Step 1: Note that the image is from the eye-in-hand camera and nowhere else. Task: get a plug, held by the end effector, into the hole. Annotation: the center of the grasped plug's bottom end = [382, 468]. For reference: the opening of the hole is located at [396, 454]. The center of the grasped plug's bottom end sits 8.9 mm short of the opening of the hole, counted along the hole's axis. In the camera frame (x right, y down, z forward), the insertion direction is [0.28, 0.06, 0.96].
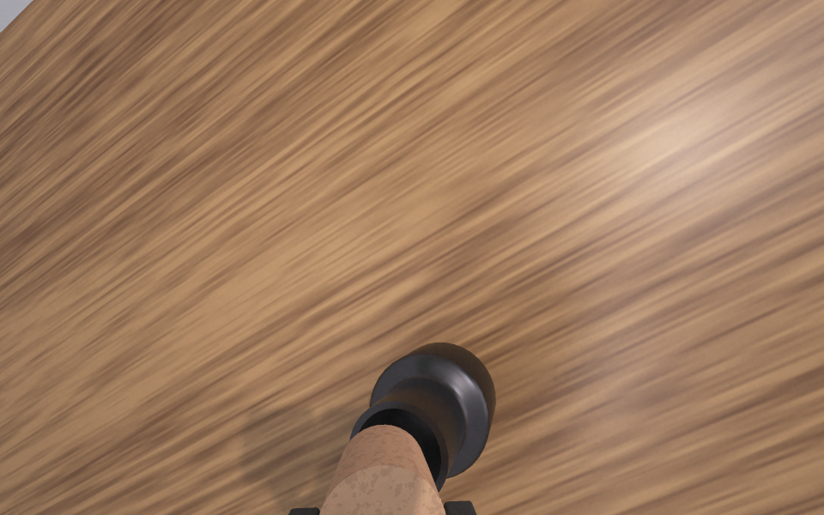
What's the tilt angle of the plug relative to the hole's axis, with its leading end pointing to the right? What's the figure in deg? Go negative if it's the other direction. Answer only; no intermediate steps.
-20.4

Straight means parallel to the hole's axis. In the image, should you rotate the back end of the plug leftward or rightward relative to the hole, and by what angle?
Leftward, 20.4°

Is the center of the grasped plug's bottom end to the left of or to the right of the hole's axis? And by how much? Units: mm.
3 mm left

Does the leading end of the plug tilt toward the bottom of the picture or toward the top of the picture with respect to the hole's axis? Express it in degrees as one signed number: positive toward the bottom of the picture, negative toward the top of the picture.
-0.4

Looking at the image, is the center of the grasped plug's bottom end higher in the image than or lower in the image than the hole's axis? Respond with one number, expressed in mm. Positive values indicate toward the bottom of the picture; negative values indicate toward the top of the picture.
2

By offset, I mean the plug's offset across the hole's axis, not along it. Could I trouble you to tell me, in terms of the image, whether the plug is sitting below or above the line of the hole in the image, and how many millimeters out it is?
Below, 2 mm

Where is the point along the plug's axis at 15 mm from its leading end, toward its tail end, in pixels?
[382, 489]

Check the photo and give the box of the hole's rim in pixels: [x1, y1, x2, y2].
[355, 408, 441, 501]

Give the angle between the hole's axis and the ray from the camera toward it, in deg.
28.6

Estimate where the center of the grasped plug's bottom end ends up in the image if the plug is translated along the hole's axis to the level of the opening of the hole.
[390, 457]

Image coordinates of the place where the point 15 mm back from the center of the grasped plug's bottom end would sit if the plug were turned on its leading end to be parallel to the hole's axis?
[366, 488]

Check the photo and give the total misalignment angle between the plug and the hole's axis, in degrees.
20.4
